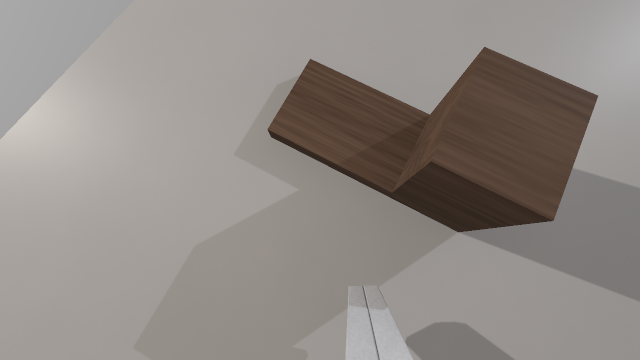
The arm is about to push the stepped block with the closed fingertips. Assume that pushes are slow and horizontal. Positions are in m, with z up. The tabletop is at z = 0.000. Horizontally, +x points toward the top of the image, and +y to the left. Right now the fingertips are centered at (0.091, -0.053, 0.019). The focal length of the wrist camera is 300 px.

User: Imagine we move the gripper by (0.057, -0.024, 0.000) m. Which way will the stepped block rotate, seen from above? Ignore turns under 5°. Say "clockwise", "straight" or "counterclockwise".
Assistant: clockwise

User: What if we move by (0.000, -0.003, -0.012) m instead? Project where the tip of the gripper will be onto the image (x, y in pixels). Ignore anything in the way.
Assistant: (366, 296)
